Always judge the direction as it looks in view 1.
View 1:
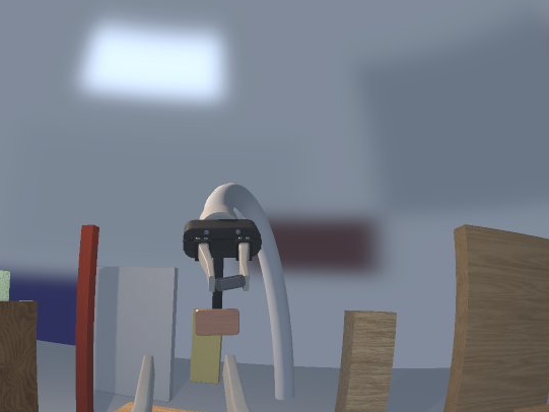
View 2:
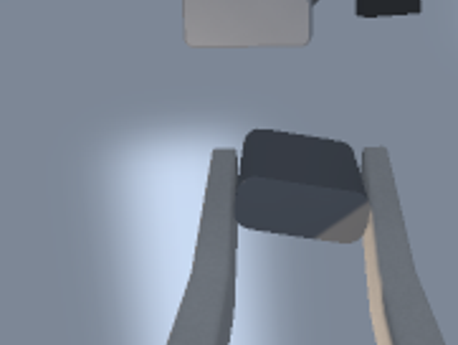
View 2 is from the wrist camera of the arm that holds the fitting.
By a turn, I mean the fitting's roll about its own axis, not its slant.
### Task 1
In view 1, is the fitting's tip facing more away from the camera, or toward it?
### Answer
toward
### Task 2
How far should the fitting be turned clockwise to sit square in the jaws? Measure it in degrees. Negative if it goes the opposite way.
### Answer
10
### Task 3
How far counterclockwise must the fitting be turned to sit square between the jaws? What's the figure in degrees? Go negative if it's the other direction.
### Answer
-10
